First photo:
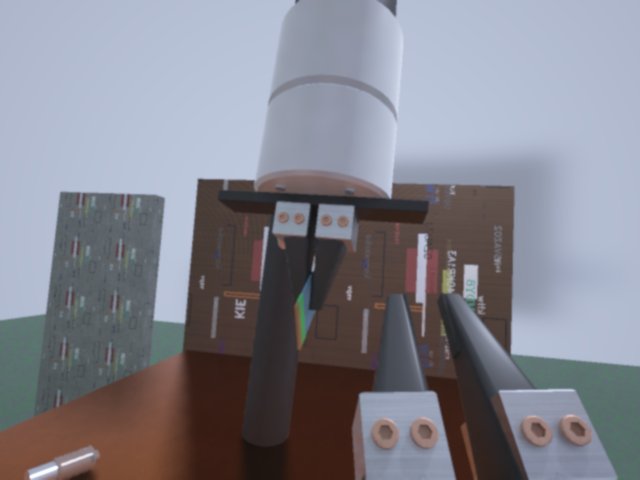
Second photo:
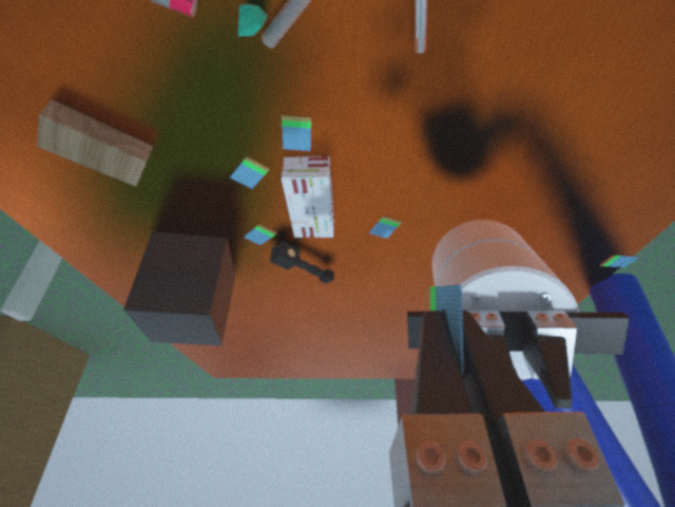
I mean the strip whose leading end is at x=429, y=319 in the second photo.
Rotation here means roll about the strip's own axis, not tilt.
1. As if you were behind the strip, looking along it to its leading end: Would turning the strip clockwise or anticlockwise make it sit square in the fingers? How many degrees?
Anticlockwise, 1.9°
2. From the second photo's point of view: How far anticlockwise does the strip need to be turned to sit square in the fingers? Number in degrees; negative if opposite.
+1.9
